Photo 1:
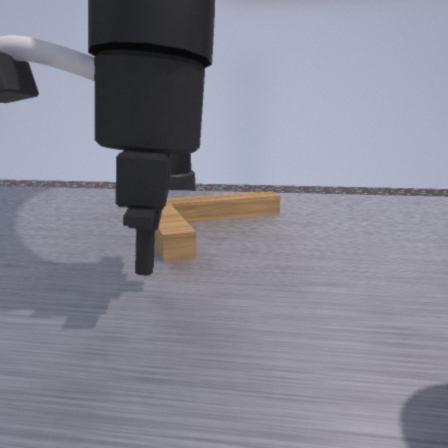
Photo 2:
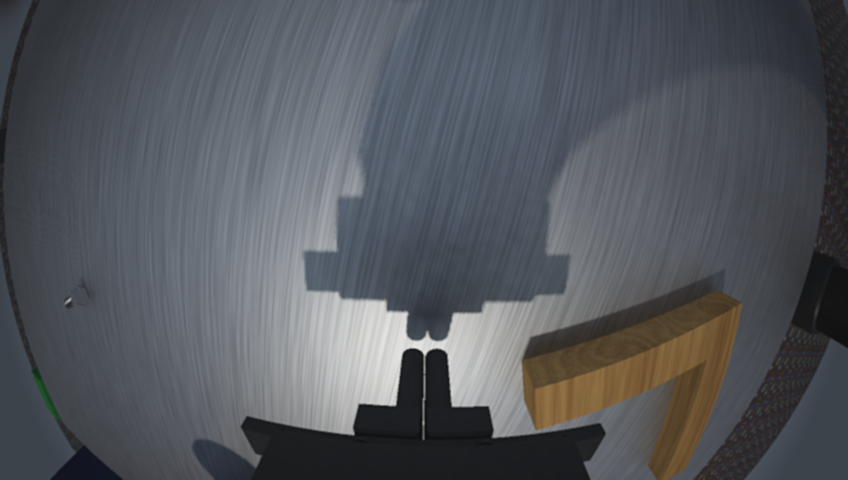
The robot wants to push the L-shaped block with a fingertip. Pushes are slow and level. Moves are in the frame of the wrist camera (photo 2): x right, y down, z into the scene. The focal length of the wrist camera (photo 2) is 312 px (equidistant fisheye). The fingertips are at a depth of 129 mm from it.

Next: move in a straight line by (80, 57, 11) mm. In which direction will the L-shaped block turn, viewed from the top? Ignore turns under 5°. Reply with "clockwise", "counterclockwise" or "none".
counterclockwise
